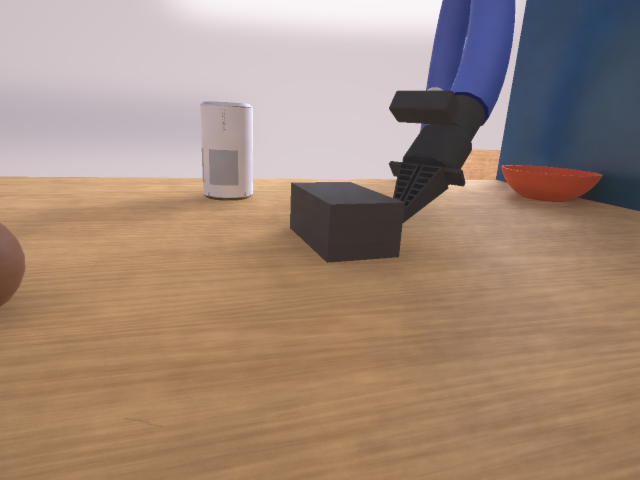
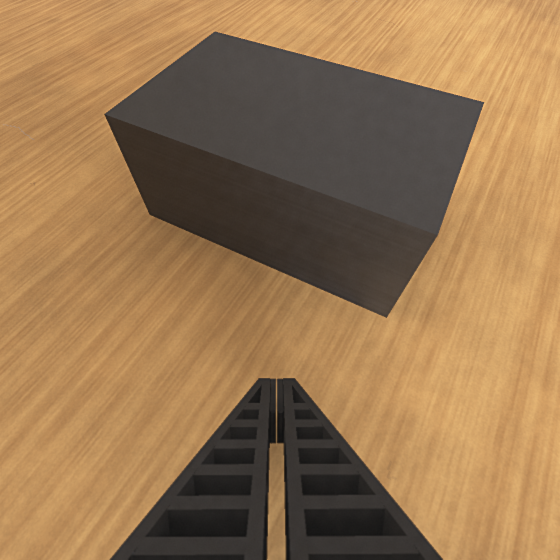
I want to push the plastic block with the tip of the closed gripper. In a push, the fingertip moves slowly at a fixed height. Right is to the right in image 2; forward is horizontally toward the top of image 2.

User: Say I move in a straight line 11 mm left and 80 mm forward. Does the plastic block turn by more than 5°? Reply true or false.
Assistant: true

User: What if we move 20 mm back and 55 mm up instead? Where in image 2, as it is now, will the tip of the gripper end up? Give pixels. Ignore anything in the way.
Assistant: (276, 441)

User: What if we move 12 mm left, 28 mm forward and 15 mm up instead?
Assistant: (235, 285)
